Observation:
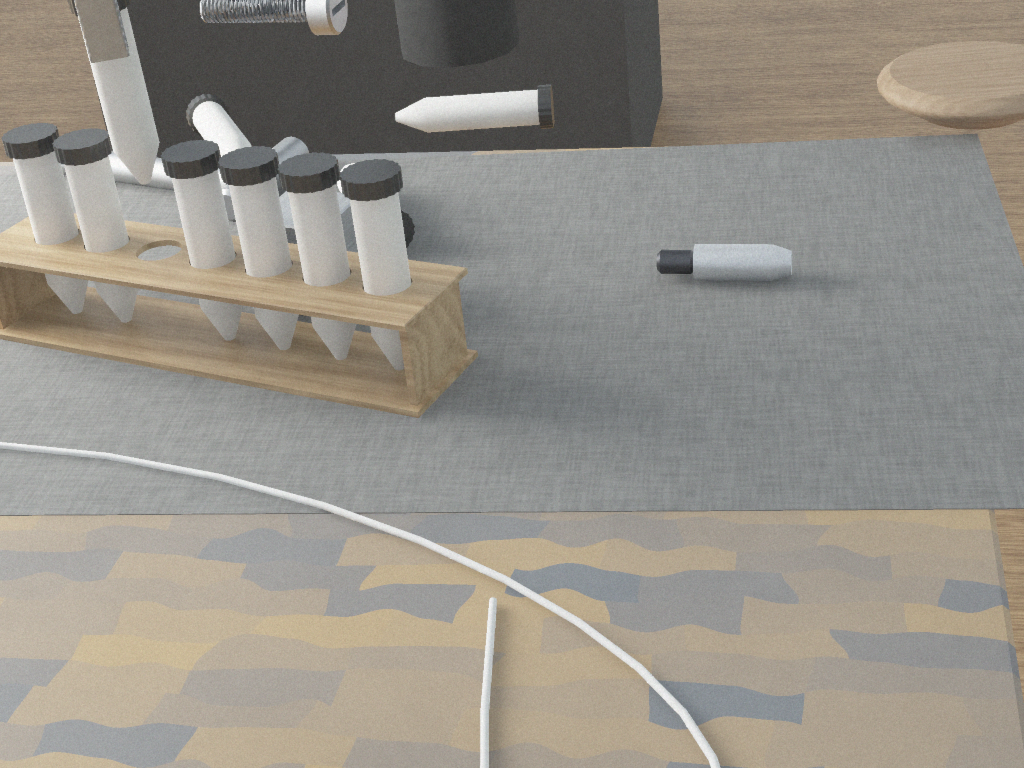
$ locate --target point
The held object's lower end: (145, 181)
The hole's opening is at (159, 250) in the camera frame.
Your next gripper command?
Tilt the held object's top 8.3° farther from the camera, pivoting on its tip. Shift the held object 0.8 mm left. Then guide it straight in.
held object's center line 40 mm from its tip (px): (119, 80)
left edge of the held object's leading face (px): (139, 182)
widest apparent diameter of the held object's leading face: 11 px
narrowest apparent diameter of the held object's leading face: 6 px
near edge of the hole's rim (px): (161, 259)
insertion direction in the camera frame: [0.10, 0.86, 0.51]
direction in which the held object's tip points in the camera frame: [0.07, 0.78, 0.63]
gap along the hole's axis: 27.0 mm
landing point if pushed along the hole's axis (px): (161, 249)
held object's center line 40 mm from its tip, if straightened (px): (120, 74)
